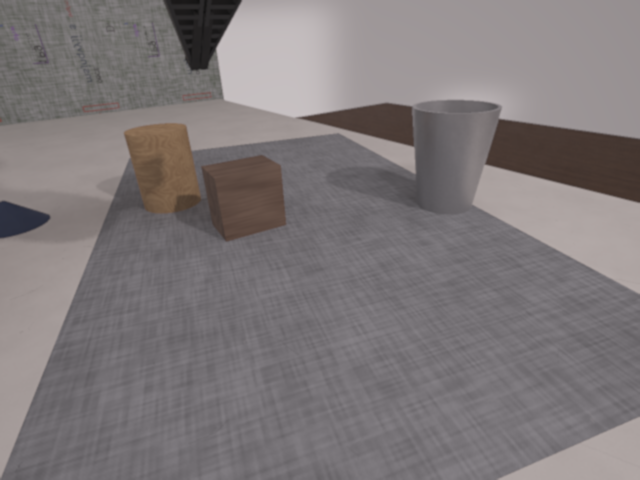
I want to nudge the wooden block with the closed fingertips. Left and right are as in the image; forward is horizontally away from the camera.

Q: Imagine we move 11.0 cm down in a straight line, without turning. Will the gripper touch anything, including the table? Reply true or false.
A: false
